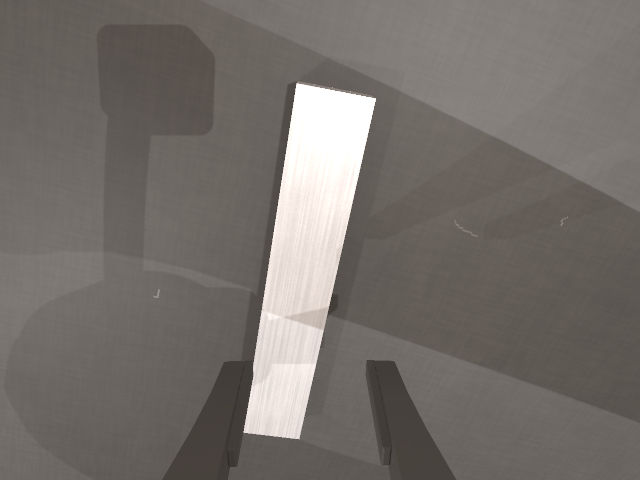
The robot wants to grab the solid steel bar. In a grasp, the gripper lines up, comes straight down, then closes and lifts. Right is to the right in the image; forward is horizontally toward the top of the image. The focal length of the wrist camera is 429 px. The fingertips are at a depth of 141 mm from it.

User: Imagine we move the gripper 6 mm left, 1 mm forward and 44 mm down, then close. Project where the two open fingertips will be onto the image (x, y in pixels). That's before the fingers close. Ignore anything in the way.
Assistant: (252, 294) and (340, 294)

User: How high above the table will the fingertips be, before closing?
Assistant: 9 mm

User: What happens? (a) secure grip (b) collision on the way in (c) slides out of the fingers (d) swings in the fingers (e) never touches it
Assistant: a
